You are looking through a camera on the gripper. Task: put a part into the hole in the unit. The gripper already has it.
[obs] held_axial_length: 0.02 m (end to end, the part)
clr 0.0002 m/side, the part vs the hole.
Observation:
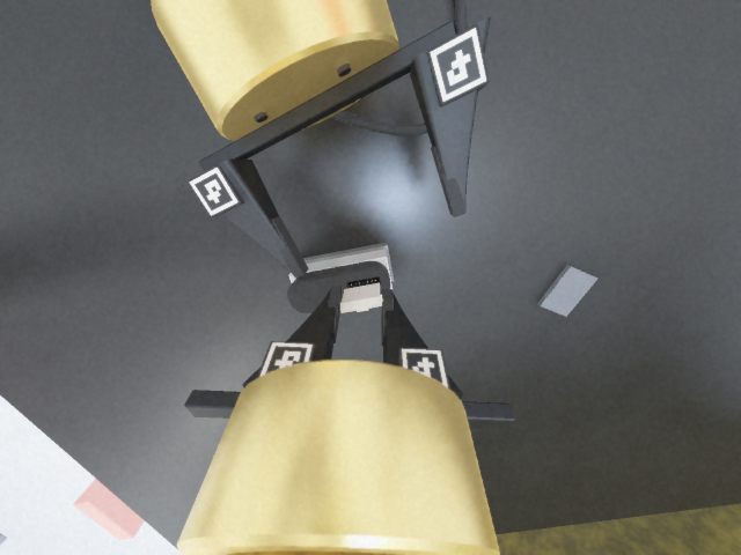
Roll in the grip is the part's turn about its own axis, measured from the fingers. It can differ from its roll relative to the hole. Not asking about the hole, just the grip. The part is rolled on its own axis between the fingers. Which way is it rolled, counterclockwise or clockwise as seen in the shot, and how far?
Counterclockwise, 14°

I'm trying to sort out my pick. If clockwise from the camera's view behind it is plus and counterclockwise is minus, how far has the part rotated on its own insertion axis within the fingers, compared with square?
-14°

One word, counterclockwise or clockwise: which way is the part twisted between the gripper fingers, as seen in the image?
counterclockwise
